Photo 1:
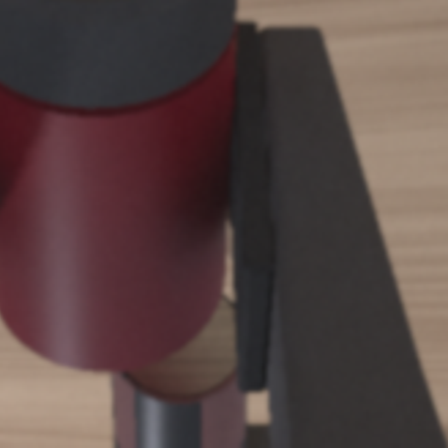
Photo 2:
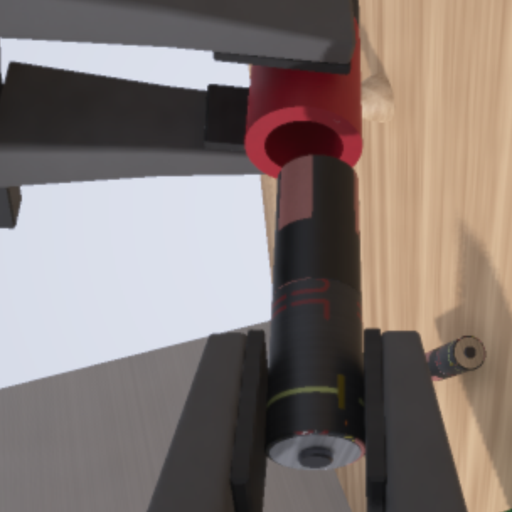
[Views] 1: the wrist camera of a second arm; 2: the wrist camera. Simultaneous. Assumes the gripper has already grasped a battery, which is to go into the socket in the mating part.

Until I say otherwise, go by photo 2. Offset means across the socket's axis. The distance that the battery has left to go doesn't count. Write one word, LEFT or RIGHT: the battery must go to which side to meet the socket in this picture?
LEFT

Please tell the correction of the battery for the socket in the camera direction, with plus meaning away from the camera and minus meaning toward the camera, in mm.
+7 mm
